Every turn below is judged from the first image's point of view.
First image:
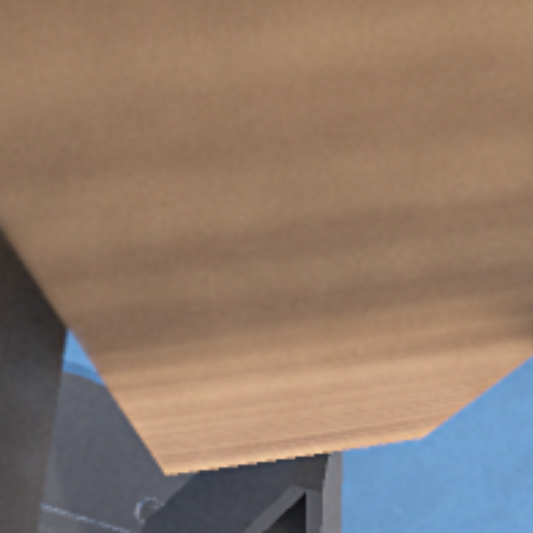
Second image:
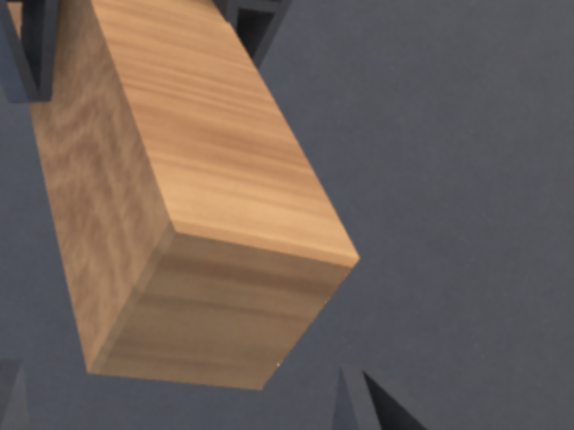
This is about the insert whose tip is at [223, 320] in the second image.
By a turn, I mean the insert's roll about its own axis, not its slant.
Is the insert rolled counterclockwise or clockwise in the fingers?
counterclockwise
